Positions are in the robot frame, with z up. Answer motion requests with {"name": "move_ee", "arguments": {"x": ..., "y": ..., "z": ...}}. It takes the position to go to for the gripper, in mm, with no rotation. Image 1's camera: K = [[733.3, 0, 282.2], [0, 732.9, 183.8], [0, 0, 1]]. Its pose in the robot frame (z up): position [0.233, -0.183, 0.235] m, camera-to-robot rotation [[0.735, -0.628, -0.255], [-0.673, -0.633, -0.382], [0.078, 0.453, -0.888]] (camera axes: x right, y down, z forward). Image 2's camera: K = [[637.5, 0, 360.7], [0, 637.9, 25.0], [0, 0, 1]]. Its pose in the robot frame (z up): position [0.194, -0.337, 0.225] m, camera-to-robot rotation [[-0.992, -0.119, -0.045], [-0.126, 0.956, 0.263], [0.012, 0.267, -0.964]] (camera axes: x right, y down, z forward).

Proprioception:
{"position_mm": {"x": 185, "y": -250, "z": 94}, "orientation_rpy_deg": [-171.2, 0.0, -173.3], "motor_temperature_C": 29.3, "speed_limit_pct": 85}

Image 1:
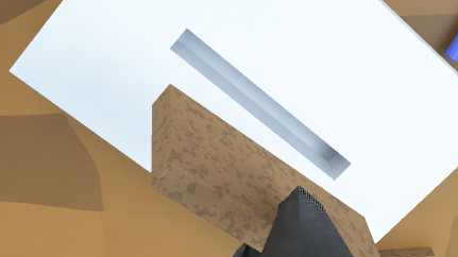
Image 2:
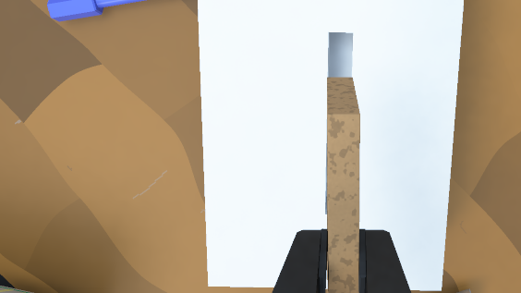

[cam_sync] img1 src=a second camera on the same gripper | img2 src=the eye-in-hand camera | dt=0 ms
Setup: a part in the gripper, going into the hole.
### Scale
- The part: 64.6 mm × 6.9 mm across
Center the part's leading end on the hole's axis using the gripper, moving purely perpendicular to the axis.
{"name": "move_ee", "arguments": {"x": 186, "y": -251, "z": 94}}

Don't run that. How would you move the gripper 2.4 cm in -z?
{"name": "move_ee", "arguments": {"x": 185, "y": -250, "z": 70}}
